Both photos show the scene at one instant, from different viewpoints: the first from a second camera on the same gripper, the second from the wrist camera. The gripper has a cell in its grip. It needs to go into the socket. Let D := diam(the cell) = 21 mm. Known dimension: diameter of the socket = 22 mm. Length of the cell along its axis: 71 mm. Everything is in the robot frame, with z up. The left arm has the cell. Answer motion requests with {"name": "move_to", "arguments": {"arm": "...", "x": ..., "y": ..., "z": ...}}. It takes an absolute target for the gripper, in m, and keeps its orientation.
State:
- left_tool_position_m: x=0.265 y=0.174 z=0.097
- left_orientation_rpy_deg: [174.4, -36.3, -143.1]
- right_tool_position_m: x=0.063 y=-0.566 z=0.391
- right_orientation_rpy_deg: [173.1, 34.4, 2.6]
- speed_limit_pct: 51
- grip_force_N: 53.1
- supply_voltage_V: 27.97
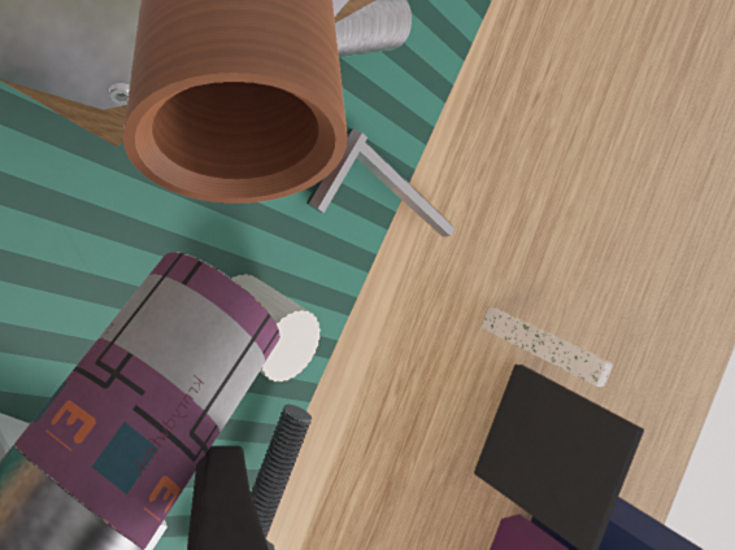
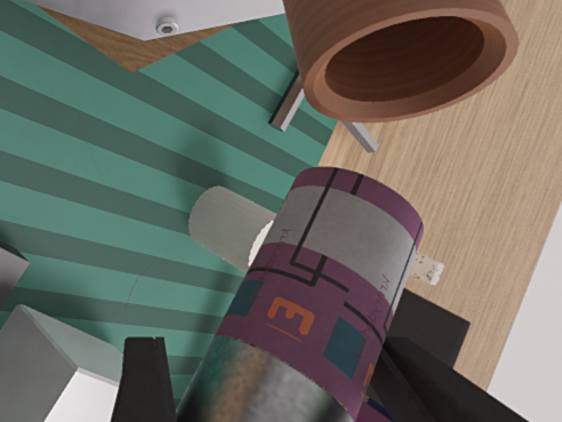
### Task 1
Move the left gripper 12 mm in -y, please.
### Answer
{"name": "move_to", "arguments": {"arm": "left", "x": 0.265, "y": 0.162, "z": 0.097}}

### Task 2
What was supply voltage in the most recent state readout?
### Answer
27.97 V
